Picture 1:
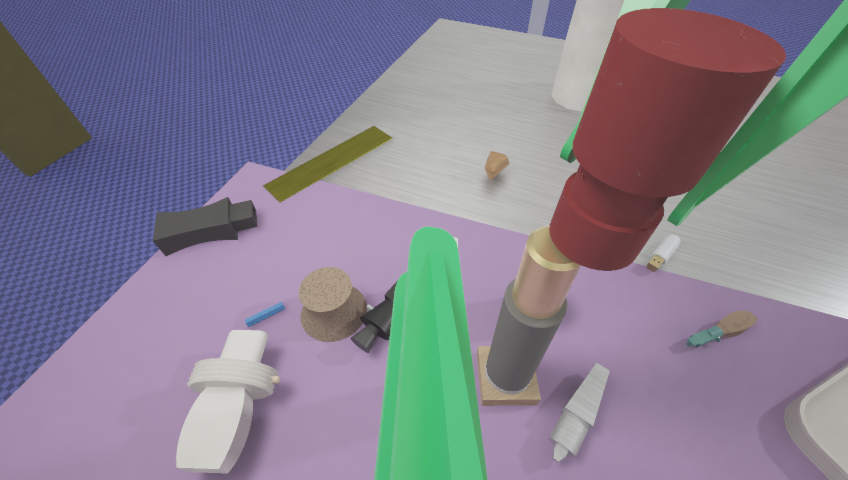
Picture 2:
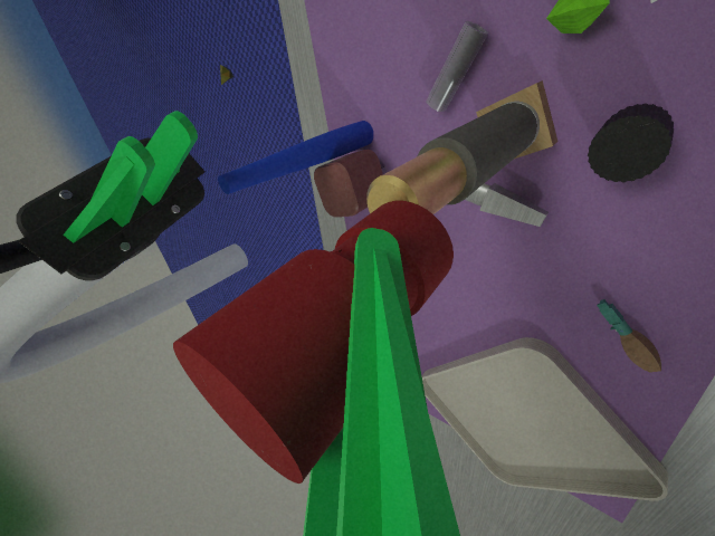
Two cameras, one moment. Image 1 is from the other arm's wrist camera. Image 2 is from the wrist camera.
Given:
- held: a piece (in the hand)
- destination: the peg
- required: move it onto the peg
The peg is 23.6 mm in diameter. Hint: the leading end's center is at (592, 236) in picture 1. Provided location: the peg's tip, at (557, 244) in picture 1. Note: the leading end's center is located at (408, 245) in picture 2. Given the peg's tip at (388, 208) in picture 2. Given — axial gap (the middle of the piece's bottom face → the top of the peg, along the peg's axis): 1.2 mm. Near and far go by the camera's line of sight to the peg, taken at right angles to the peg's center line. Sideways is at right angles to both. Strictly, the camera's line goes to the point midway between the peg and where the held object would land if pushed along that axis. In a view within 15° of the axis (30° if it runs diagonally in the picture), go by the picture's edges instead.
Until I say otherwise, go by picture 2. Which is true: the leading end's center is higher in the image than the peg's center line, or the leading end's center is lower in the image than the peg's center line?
Lower
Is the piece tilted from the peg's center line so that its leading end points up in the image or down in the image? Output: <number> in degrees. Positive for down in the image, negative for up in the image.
-3
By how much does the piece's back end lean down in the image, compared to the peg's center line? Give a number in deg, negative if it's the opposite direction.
3
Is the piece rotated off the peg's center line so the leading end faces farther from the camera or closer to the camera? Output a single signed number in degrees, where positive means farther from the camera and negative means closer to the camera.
1
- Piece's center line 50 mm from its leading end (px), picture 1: (648, 129)
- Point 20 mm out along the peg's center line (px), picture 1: (570, 210)
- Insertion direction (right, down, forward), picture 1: [0.02, 0.64, 0.77]
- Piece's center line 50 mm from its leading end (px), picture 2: (318, 331)
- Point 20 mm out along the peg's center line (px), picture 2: (354, 231)
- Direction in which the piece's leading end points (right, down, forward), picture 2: [0.59, -0.52, 0.62]
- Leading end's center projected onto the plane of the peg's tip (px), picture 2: (409, 243)
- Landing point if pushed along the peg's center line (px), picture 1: (591, 238)
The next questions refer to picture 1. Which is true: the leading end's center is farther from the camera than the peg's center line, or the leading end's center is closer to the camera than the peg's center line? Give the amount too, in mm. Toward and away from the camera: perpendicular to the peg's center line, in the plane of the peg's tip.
Farther, 10 mm
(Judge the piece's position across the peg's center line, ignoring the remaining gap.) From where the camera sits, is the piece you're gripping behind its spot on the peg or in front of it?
Behind
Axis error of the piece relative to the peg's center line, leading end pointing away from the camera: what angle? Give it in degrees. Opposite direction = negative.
-3
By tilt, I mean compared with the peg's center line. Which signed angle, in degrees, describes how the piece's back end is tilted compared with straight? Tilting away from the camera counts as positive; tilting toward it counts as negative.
+3°
